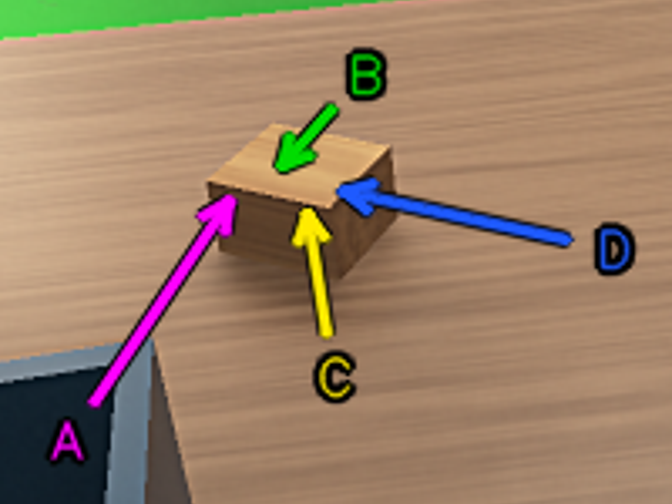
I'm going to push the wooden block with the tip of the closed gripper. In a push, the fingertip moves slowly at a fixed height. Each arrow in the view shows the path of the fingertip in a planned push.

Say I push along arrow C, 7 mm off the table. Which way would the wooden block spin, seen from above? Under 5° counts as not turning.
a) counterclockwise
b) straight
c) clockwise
a
